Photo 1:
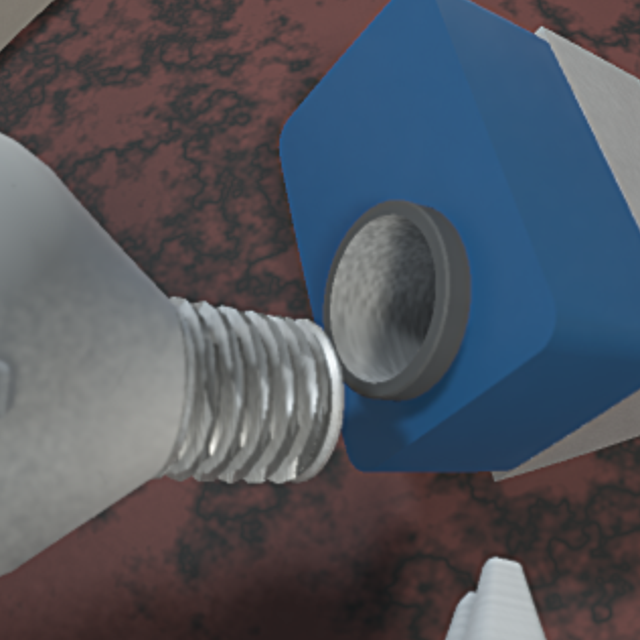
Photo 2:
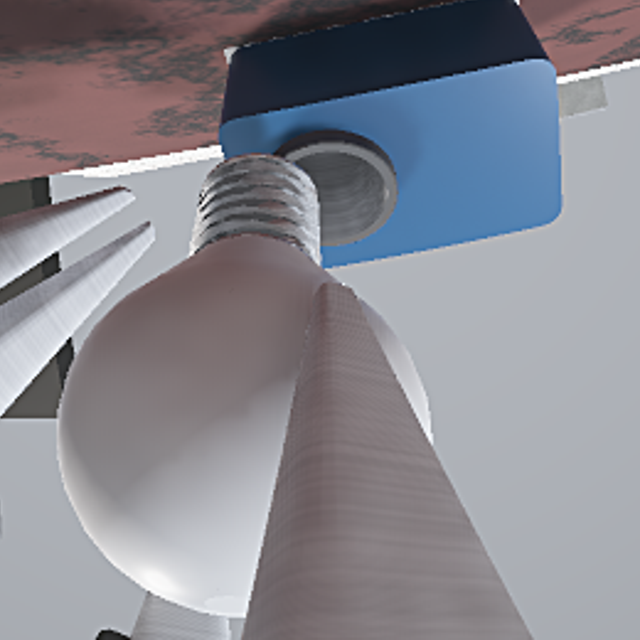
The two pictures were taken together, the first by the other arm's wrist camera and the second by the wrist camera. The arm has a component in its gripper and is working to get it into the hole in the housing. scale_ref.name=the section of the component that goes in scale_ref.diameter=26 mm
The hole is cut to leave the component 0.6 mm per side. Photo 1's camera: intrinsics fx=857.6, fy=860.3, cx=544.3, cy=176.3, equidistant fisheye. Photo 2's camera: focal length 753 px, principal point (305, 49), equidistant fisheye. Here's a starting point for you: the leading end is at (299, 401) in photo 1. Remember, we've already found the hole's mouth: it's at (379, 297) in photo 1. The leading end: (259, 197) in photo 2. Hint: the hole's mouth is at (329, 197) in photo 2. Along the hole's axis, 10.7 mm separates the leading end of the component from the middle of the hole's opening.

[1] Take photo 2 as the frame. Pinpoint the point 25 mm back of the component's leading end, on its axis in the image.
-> (253, 281)
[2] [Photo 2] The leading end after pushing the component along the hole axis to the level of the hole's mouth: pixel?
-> (261, 167)
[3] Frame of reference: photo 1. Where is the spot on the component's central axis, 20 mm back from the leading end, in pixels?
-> (183, 389)
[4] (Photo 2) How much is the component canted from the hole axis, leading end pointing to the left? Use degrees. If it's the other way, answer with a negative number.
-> 0
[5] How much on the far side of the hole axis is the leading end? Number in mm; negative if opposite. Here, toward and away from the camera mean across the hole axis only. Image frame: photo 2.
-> -9
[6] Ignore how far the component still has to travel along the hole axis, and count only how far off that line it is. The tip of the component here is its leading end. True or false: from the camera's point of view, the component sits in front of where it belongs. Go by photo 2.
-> True
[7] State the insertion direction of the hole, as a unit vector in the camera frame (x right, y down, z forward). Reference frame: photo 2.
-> [-0.01, -0.48, 0.88]
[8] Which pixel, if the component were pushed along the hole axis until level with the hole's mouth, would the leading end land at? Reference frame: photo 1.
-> (354, 406)
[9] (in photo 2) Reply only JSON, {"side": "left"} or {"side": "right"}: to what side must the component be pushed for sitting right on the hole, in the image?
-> {"side": "right"}
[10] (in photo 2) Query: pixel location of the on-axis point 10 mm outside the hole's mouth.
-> (330, 226)
